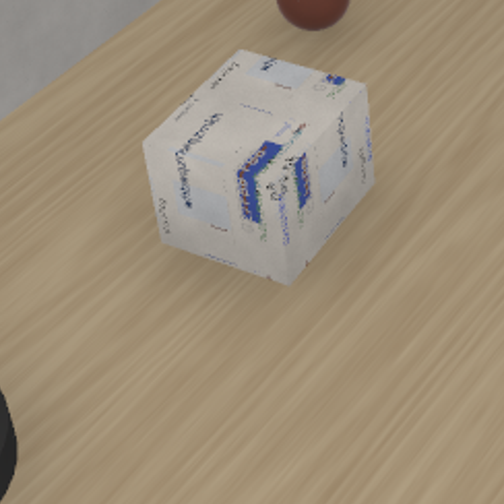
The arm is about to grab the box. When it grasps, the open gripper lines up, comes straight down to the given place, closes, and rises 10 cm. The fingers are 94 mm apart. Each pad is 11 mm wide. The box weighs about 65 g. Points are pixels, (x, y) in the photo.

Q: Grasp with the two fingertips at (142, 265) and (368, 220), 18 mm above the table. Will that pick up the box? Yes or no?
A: No
